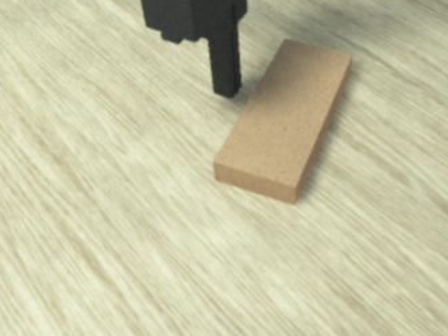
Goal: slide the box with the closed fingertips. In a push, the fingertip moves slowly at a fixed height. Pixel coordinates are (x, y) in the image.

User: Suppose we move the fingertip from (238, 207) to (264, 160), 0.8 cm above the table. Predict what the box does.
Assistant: It slides along with almost no turn.
